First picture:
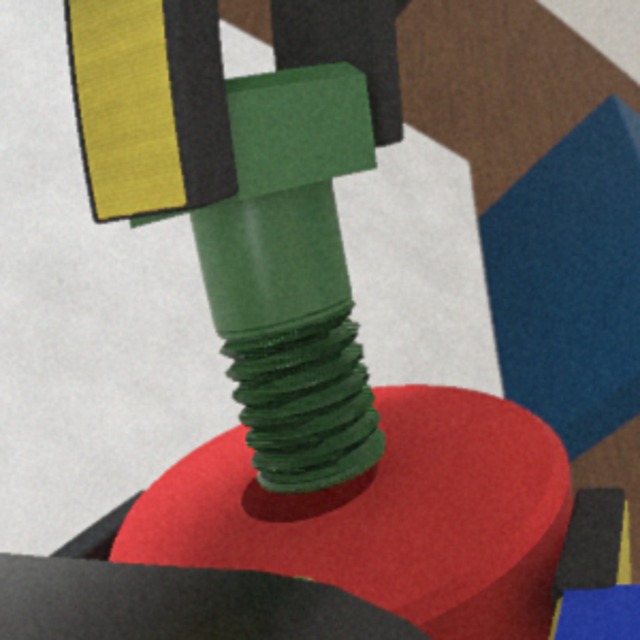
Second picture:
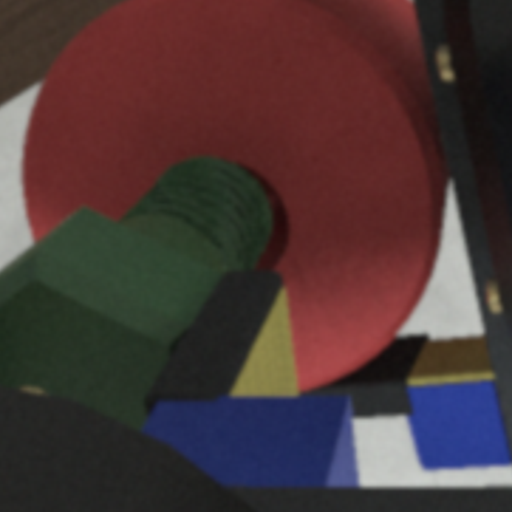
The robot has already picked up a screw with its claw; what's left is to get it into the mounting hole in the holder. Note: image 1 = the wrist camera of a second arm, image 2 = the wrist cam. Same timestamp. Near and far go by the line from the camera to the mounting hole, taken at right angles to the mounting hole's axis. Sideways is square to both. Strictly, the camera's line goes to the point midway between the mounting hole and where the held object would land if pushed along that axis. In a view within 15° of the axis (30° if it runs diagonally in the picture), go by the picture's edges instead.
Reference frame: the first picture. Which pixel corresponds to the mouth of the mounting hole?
(308, 481)
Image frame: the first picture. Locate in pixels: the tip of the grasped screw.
(322, 464)
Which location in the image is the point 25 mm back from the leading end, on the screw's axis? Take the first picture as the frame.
(279, 292)
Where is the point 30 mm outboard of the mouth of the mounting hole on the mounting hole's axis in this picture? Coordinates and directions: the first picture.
(257, 280)
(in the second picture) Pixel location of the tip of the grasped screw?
(213, 213)
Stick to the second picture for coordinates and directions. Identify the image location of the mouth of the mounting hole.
(224, 224)
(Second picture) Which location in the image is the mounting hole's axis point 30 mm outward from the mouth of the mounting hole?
(167, 308)
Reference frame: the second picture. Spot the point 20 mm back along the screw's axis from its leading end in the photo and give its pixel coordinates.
(168, 273)
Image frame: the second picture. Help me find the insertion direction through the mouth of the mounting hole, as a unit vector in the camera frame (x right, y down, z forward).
[0.00, -0.35, 0.94]
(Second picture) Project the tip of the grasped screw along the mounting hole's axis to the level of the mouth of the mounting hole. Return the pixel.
(217, 207)
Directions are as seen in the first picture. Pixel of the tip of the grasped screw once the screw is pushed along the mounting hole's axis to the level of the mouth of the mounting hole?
(327, 480)
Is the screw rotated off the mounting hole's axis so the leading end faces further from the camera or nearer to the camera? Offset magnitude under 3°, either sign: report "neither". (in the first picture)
Nearer
